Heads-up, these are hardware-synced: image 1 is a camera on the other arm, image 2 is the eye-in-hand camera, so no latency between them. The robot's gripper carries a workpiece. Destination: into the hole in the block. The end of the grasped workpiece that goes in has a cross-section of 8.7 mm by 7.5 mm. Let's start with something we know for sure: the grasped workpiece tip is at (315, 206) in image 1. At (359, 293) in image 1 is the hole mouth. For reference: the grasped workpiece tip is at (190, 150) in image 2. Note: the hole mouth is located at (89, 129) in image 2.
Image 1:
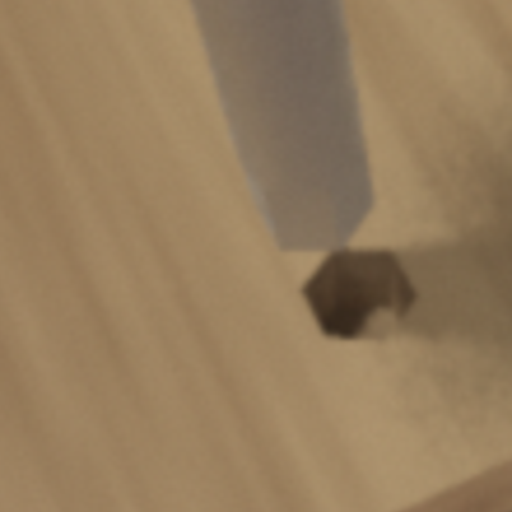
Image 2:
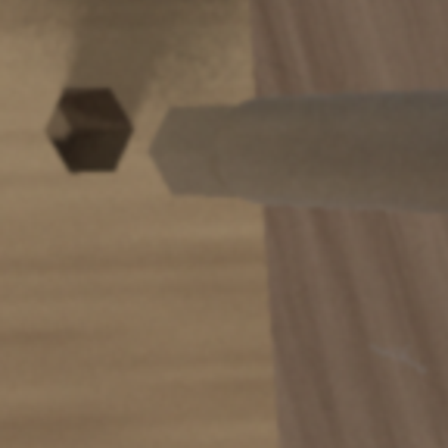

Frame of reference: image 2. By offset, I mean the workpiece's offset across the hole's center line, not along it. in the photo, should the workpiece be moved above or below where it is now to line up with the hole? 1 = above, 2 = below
1
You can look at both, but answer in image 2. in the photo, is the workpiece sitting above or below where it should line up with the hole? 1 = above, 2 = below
2
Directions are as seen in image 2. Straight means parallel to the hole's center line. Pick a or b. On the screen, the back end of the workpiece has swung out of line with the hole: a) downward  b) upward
a
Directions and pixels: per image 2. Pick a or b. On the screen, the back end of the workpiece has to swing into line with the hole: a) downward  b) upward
b
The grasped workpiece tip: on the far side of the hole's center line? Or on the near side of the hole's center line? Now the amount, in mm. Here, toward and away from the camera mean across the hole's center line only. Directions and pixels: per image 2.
Near side, 1 mm
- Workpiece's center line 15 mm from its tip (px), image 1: (290, 97)
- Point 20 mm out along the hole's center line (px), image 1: (355, 161)
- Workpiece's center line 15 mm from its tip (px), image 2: (304, 150)
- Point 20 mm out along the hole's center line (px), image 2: (217, 108)
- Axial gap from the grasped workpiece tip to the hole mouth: 16 mm
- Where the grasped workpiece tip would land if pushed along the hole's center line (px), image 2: (90, 163)
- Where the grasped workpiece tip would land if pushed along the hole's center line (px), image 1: (322, 308)
